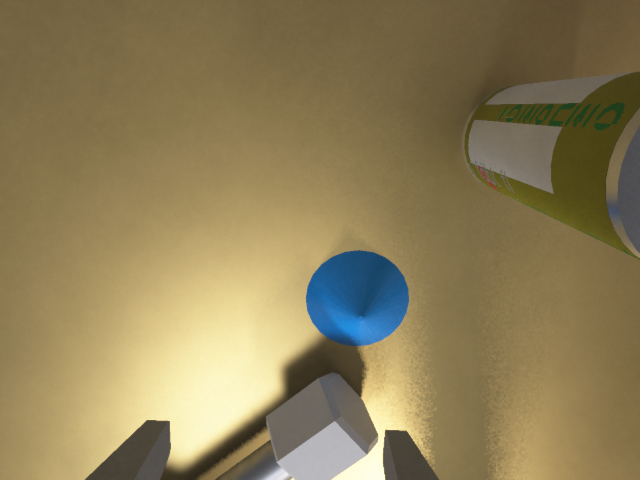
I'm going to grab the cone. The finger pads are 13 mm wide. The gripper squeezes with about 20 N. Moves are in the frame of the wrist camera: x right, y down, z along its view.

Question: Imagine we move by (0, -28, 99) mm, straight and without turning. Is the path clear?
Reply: No

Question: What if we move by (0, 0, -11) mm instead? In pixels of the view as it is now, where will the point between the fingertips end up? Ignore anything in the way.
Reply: (273, 454)

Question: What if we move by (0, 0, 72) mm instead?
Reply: (290, 376)

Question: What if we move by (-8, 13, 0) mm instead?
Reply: (252, 477)

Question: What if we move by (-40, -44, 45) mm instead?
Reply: (191, 291)

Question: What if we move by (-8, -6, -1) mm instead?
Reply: (253, 422)

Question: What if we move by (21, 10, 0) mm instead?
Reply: (342, 468)

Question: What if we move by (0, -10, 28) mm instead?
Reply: (283, 382)
